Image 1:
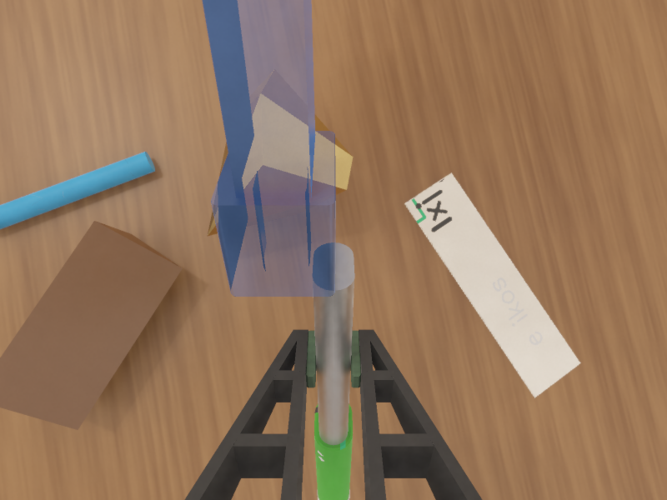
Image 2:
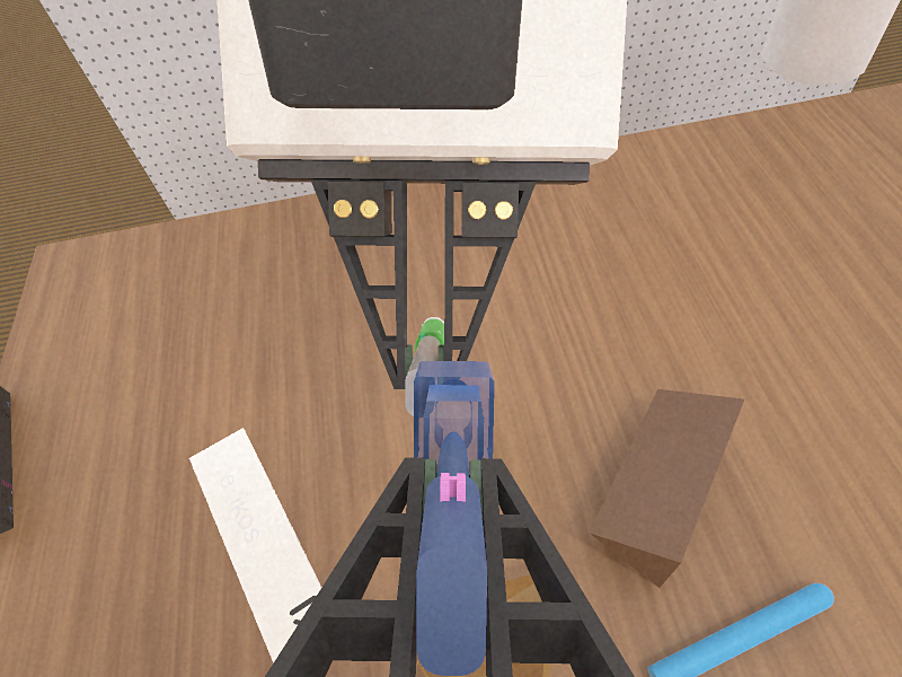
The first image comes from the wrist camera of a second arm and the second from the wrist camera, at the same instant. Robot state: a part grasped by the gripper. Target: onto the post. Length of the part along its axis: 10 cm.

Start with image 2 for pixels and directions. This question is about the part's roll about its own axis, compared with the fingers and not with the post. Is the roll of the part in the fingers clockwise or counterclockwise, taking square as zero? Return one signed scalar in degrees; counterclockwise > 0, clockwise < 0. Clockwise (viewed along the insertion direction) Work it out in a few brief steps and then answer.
Across its leading end, its midline runs from x=418, y=405 to x=488, y=406
Square in the fingers, that would run from x=418, y=405 to x=488, y=406
So it's rolled about 0°
Answer: 0
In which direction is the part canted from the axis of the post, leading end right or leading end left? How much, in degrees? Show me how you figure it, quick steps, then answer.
Leading end at x=453, y=405
50 mm back along its center line: x=453, y=467
If it were straight, that would be at x=453, y=467
The difference has a component of 0.0 px right
At about 4.78 px/mm, that's 0.0 / 4.78 = 0.0 mm
Its tail end leans asin(0.0 / 50) = 0° that way
Answer: 0 degrees
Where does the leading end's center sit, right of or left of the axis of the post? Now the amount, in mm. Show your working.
Leading end at x=453, y=405, post at x=420, y=393
Gap along the axis ≈ 0.4 mm
Pushed straight on, it lands at x=453, y=405
Its miss has a component of 33.7 px right
Scale that way ≈ 3.42 px/mm
Offset = 33.7 / 3.42 = 9.9 mm
Answer: 9.9 mm right
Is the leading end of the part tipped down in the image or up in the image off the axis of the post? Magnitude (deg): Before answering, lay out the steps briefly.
Leading end at x=453, y=405
50 mm back along its center line: x=453, y=467
If it were straight, that would be at x=453, y=467
The difference has a component of 0.0 px up in the image
At about 4.57 px/mm, that's 0.0 / 4.57 = 0.0 mm
Its tail end leans asin(0.0 / 50) = 0° that way
Answer: 0 degrees
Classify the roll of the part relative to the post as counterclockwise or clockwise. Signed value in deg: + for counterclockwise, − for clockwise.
0
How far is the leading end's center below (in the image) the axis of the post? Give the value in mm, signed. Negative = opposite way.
3.7
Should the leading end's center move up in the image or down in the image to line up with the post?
up
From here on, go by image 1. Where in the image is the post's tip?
x=333, y=265
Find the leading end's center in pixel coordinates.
x=287, y=252
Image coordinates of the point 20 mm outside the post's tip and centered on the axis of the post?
x=333, y=184
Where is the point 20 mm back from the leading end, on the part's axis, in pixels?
x=280, y=171
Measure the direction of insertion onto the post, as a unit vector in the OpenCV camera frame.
[0.00, 0.76, 0.65]
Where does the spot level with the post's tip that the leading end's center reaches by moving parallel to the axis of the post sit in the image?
x=287, y=253
